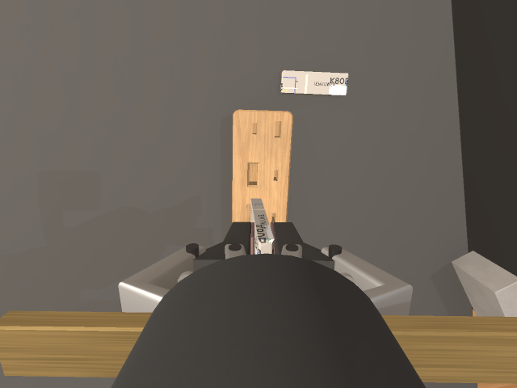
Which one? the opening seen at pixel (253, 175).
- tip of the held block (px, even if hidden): [255, 211]
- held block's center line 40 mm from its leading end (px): [262, 242]
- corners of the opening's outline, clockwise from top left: [249, 164], [257, 164], [257, 185], [249, 185]
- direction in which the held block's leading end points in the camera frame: [-0.07, -0.25, 0.97]
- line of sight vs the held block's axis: 20 deg

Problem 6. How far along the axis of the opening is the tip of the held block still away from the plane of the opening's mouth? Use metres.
Can't tell exactly when looking along the axis: roughly 0.0550 to 0.0780 m. A look from the side would help.
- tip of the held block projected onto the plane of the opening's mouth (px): [254, 184]

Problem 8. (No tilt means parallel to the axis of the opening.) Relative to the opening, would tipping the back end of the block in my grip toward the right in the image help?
No

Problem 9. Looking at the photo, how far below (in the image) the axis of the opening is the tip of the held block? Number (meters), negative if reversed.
0.0078

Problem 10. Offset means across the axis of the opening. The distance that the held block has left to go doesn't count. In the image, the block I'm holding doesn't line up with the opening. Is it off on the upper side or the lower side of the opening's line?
lower
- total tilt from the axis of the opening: 3 deg
